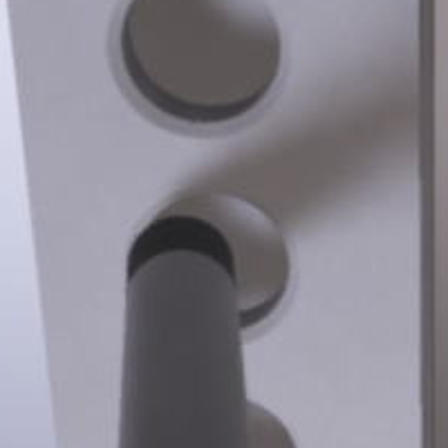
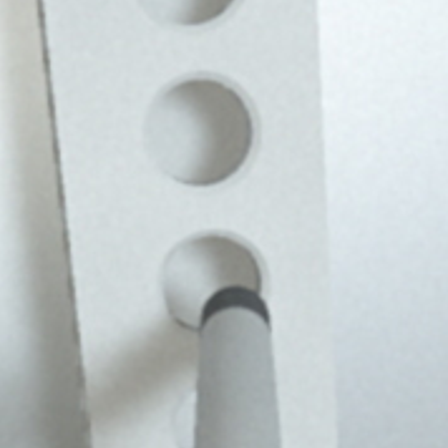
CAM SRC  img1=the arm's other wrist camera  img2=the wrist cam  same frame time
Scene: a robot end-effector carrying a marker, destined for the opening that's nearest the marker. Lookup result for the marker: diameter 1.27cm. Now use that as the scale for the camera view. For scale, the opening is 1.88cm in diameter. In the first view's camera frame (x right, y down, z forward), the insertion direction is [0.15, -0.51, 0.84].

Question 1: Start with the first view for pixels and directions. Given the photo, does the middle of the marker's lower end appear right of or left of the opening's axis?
left
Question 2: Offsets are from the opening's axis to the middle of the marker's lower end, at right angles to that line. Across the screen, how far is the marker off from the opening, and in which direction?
3.8 mm to the left
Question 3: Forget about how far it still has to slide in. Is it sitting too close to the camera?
Yes
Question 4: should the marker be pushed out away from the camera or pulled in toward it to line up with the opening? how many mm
pushed out away from the camera, 3.0 mm
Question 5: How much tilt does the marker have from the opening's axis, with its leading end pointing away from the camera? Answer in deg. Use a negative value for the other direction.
9
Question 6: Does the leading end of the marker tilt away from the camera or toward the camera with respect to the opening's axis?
away
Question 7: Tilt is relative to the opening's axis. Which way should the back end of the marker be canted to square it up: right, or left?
It should be canted left.
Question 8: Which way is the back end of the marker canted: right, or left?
It's canted right.
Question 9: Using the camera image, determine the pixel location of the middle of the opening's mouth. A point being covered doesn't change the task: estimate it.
(212, 269)
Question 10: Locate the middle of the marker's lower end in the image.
(180, 264)
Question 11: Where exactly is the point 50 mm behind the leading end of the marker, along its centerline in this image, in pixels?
(184, 437)
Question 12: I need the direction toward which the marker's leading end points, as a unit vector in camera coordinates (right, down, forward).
[-0.02, -0.43, 0.90]
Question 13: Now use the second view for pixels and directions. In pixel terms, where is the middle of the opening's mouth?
(213, 287)
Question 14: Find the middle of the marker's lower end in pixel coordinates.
(235, 317)
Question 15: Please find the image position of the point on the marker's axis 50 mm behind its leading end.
(237, 430)
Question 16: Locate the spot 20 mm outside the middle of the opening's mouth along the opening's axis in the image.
(232, 311)
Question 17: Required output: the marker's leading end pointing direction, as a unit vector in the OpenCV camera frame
[-0.02, -0.43, 0.90]
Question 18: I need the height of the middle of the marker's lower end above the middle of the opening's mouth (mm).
7.6 mm
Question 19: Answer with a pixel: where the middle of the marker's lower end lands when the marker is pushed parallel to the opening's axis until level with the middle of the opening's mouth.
(228, 308)
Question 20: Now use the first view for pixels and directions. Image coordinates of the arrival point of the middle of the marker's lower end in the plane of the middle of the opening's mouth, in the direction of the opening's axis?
(190, 237)
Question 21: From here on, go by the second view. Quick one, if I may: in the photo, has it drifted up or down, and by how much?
Down, 4.1 mm
